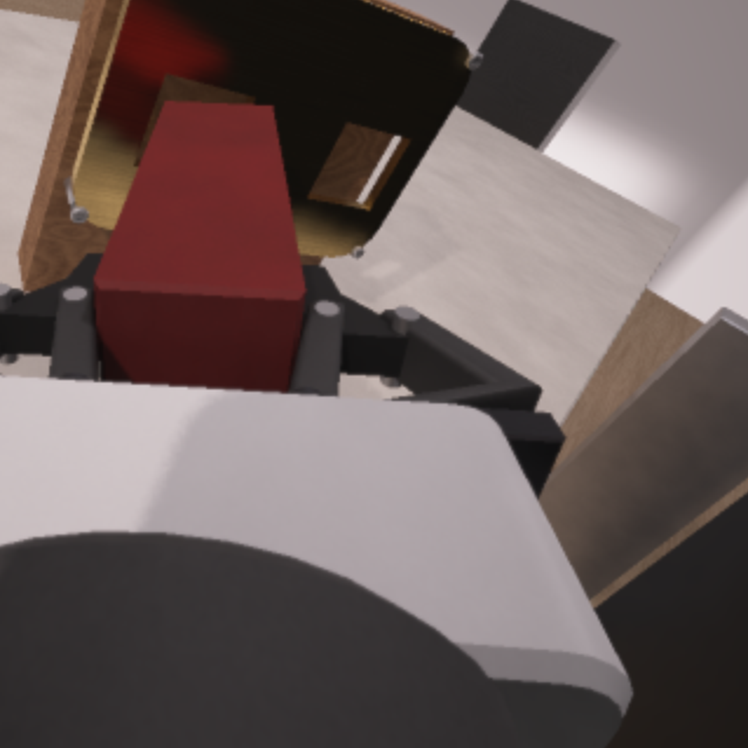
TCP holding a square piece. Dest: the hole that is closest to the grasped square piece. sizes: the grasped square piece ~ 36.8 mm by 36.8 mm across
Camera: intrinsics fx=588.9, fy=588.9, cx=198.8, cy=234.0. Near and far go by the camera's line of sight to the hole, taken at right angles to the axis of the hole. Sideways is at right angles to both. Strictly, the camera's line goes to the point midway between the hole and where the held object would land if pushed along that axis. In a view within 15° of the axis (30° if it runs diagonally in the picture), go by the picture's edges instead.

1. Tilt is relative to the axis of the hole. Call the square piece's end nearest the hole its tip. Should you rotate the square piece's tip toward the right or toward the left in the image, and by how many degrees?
Toward the left, 14°
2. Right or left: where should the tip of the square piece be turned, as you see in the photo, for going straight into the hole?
left
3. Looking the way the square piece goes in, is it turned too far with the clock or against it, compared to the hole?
Against it
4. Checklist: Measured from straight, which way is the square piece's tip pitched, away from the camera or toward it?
The tip is pitched 20° away from the camera.
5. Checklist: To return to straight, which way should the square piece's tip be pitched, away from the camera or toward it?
The tip should be pitched 20° toward the camera.
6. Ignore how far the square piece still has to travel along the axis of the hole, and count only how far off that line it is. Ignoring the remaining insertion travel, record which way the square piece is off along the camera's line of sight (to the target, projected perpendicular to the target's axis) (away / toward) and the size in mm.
Away, 2.1 mm
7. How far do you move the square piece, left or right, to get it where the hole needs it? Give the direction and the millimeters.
2.1 mm left
